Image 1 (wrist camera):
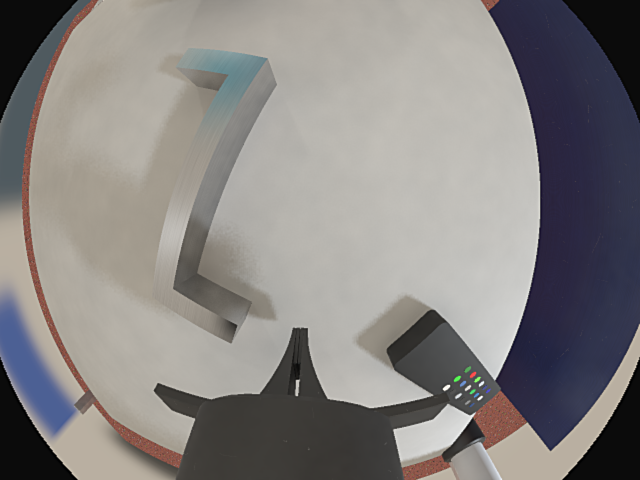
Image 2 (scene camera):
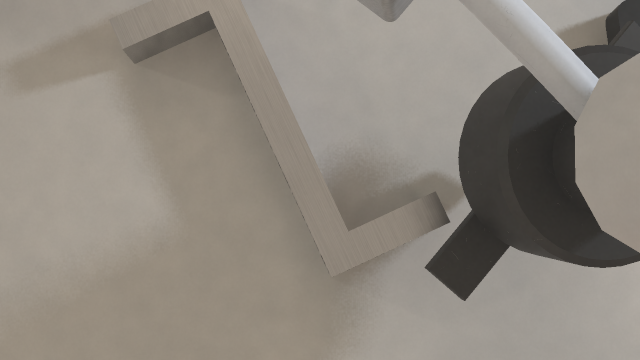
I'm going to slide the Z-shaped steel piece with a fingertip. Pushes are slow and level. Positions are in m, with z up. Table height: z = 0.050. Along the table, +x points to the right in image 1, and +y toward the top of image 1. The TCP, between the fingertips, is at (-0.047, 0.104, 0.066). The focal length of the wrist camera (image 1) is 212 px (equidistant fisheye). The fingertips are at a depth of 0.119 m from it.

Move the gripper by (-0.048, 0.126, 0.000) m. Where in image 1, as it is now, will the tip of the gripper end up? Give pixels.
(214, 123)

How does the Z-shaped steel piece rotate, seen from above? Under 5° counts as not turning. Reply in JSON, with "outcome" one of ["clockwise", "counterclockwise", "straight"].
{"outcome": "counterclockwise"}

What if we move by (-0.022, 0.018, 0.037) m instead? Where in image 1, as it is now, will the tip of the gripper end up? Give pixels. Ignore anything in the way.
(243, 350)

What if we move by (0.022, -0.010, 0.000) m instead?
(336, 349)

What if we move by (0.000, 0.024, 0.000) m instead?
(299, 302)

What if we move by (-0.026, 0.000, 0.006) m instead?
(256, 340)

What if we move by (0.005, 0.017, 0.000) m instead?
(308, 313)
